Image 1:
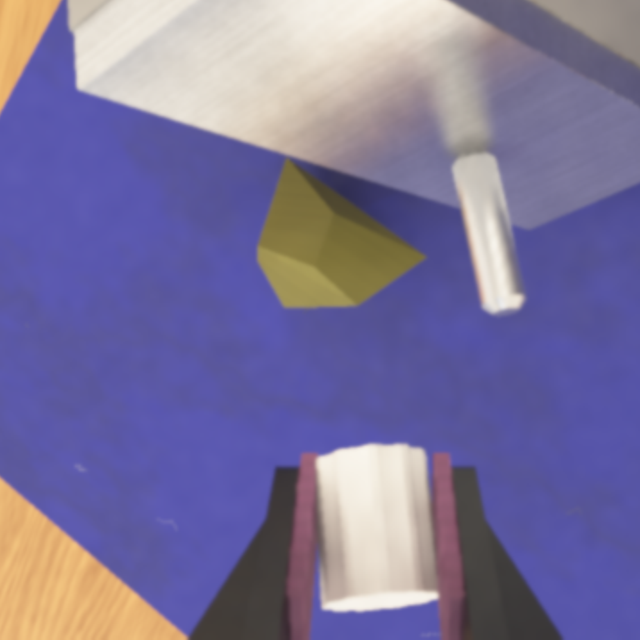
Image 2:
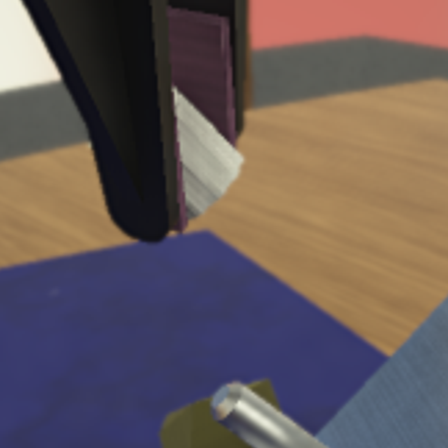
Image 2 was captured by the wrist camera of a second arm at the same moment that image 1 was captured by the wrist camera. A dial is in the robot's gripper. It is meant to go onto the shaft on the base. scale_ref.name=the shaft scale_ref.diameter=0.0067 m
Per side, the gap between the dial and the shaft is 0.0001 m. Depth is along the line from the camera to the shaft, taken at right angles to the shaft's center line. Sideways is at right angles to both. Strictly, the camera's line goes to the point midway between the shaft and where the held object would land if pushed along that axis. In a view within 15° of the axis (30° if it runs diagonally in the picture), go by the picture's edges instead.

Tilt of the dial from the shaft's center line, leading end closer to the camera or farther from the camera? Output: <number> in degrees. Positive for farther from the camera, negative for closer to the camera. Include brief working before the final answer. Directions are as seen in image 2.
Leading end at (205, 189)
10 mm back along its center line: (159, 143)
If it were straight, that would be at (153, 148)
The difference has a component of 0.6 px closer to the camera
At about 1.65 px/mm, that's 0.6 / 1.65 = 0.4 mm
Its back end leans asin(0.4 / 10) = 2° that way, so its leading end points farther from the camera
Final answer: 2
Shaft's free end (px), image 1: (506, 311)
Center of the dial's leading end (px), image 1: (369, 460)
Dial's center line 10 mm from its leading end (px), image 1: (377, 540)
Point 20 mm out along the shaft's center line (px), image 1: (536, 450)
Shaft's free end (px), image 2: (220, 396)
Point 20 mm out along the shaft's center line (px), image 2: (115, 320)
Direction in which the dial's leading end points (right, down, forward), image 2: [0.68, 0.61, 0.41]
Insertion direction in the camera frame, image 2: [0.76, 0.54, 0.37]
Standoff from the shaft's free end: 18.7 mm
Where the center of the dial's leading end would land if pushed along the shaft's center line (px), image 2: (296, 263)
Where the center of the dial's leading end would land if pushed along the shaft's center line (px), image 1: (348, 321)

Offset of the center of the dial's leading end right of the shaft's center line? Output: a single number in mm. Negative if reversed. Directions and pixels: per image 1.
-22.0

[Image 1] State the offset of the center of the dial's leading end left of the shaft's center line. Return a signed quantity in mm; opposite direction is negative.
22.0

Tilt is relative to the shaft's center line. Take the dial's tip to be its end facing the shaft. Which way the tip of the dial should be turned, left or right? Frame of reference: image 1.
It should be turned to the left.

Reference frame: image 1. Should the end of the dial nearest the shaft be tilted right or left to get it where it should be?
left
